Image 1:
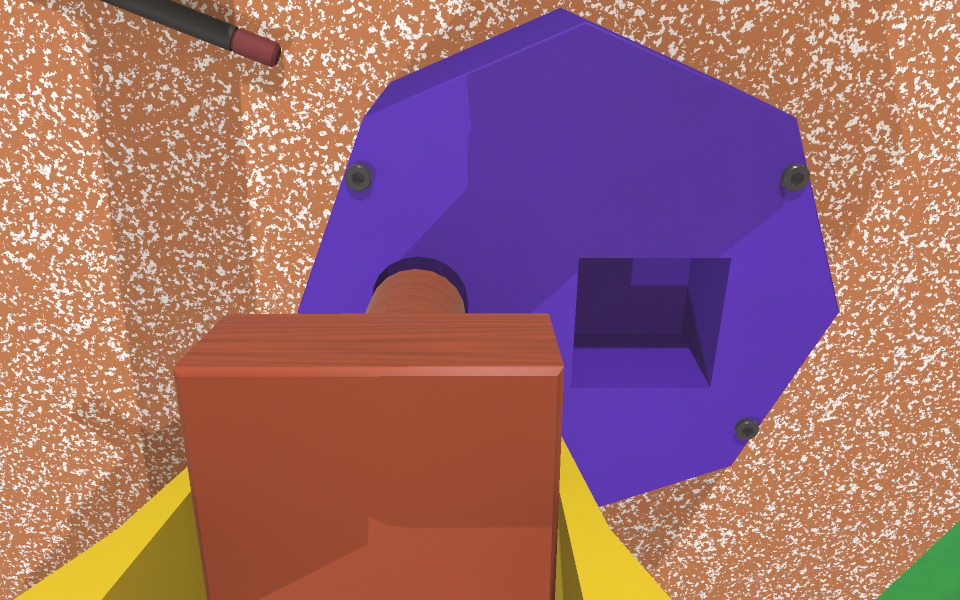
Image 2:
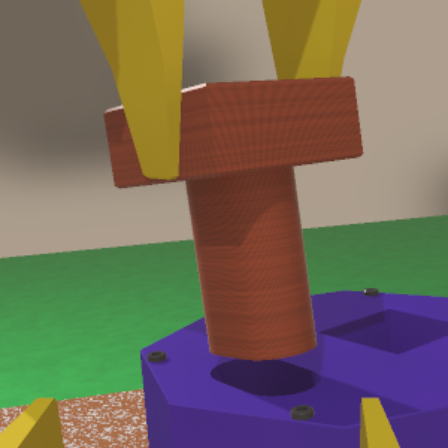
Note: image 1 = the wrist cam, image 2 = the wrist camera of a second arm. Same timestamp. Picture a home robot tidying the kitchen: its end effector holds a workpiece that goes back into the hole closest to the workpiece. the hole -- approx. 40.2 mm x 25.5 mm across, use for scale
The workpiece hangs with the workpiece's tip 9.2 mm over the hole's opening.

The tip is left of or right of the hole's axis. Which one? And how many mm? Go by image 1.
left, 0.1 mm
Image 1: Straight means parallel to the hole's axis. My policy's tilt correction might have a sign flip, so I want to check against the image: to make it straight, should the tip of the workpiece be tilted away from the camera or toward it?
The tip should be tilted toward the camera.
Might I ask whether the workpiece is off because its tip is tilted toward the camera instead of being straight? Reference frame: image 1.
No
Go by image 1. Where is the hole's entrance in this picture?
(421, 325)
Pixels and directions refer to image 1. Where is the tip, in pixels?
(418, 342)
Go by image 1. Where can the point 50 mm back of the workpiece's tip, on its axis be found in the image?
(397, 438)
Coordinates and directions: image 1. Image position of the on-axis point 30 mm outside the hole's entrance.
(411, 385)
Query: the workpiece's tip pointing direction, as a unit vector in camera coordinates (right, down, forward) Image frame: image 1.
[-0.01, -0.31, 0.95]
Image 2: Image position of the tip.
(262, 347)
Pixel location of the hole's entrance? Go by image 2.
(264, 375)
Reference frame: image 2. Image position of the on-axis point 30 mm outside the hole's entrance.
(258, 283)
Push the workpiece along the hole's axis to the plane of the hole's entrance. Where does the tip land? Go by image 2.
(264, 375)
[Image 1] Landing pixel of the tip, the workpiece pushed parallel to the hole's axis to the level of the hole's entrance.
(420, 325)
